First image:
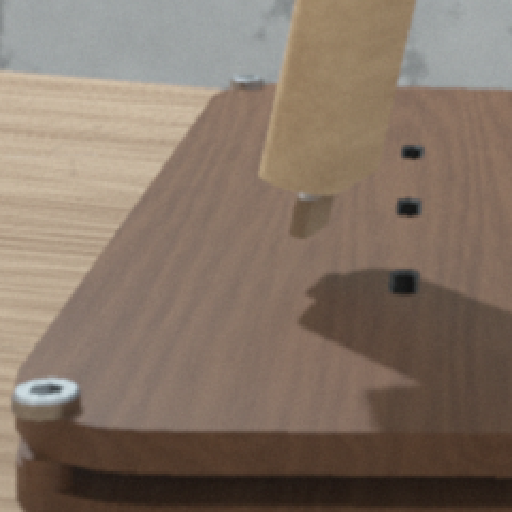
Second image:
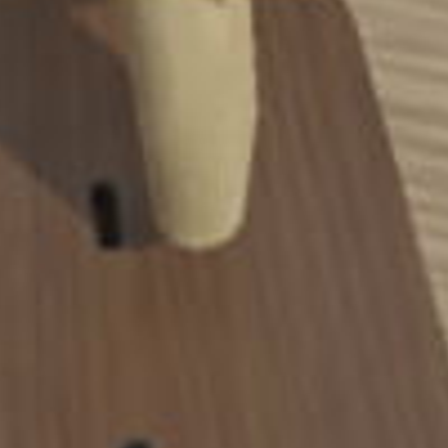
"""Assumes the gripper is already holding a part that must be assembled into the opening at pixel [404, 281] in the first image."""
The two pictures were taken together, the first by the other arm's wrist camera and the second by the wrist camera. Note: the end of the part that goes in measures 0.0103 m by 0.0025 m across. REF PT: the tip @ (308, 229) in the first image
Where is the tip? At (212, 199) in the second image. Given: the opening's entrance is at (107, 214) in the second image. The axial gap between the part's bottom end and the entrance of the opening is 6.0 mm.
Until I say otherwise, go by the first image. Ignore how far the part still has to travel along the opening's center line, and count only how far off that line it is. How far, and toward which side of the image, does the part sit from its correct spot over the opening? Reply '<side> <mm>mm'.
left 13mm
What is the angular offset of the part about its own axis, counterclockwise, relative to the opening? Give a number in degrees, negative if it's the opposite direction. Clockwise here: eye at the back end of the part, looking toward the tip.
-16
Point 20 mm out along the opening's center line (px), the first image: (408, 132)
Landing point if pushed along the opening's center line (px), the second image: (206, 227)
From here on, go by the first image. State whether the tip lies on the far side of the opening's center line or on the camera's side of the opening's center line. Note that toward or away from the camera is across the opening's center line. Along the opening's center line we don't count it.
Far side
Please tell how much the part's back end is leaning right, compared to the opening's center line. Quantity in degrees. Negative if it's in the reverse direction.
+11
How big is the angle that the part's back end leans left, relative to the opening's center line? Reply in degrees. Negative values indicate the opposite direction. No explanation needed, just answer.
-11
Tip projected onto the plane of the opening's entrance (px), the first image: (307, 273)
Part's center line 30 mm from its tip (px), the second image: (194, 37)
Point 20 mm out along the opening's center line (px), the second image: (118, 113)
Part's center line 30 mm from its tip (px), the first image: (356, 9)
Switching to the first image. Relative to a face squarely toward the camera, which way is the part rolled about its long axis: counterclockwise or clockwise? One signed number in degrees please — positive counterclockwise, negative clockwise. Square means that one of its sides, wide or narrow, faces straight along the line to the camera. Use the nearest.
-17
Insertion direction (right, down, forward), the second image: [-0.15, 0.66, 0.74]
